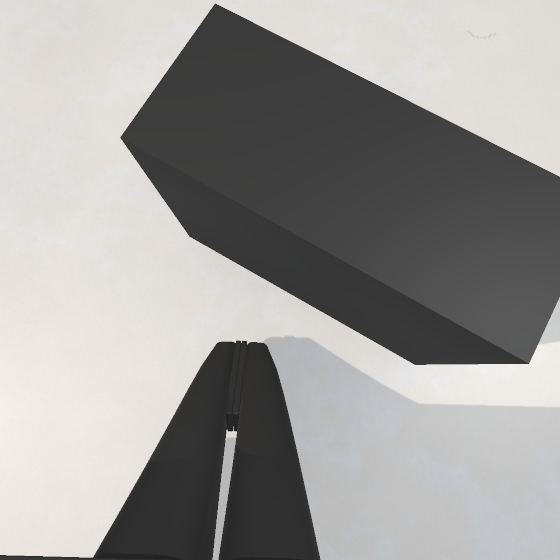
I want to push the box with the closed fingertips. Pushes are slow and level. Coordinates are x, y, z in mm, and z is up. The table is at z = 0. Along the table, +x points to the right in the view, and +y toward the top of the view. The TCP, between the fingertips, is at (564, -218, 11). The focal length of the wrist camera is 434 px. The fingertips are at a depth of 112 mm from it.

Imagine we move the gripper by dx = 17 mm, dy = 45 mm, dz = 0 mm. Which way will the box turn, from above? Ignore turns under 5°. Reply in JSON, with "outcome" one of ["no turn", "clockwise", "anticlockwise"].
{"outcome": "clockwise"}

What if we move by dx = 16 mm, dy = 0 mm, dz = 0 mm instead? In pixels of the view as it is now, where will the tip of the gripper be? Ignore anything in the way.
(302, 349)

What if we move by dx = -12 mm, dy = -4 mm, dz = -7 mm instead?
(199, 366)
